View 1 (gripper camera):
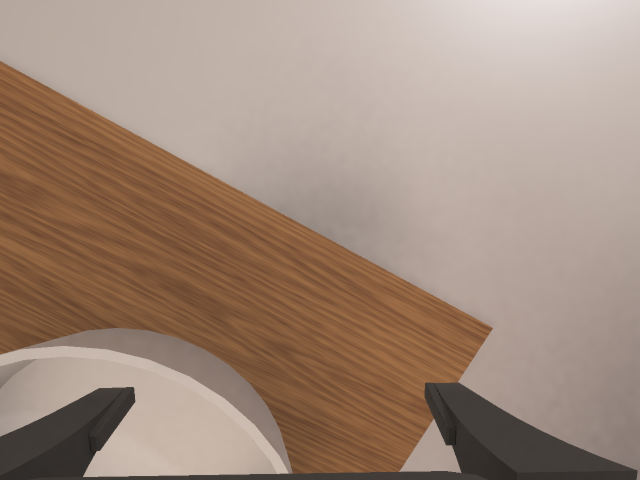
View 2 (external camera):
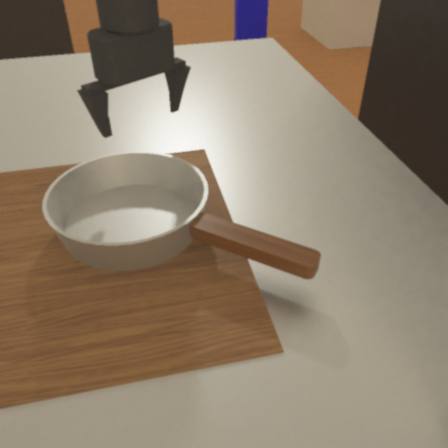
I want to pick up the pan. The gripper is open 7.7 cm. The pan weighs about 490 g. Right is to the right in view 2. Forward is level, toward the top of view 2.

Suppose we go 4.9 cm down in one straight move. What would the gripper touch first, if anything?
The pan
